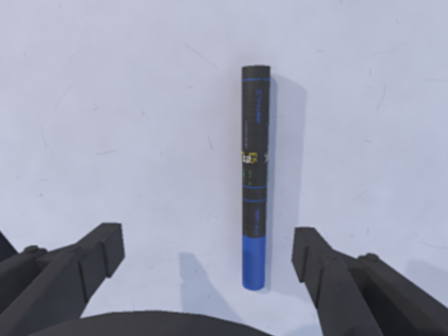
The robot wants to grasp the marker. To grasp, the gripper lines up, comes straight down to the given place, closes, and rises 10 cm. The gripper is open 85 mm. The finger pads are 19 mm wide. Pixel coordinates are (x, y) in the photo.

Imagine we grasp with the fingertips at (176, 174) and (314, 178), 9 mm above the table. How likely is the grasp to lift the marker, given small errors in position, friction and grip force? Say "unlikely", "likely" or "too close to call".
too close to call
